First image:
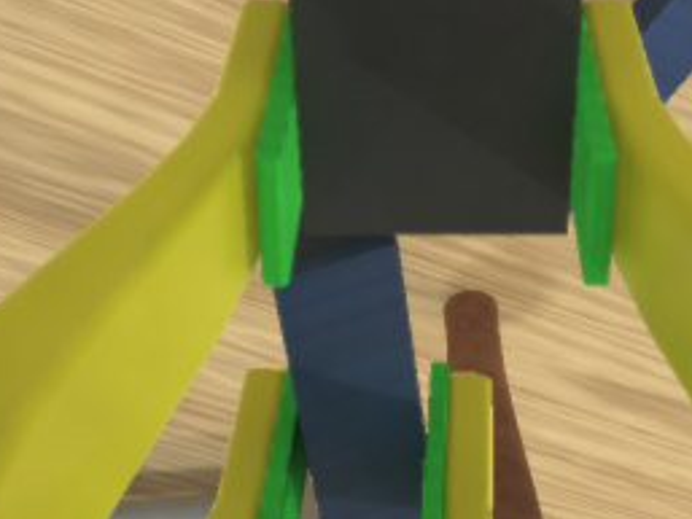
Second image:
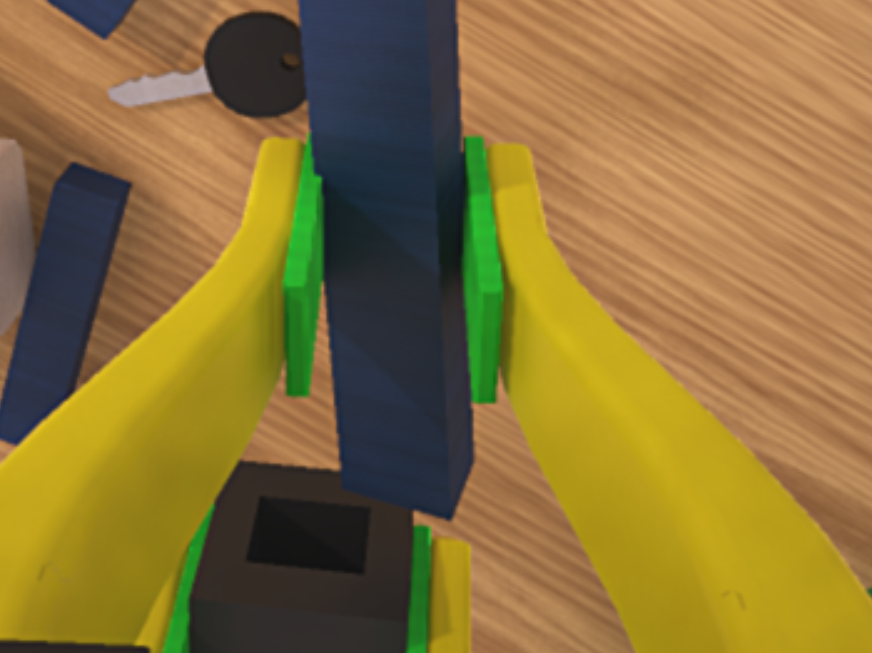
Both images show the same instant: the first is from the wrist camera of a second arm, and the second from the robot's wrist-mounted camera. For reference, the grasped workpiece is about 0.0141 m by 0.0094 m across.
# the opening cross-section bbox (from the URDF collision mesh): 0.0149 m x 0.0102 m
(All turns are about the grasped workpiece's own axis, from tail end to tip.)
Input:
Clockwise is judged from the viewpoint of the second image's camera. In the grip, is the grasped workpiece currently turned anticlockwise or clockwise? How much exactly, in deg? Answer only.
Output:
Clockwise, 20°
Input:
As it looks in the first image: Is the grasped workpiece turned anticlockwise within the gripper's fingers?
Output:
Yes
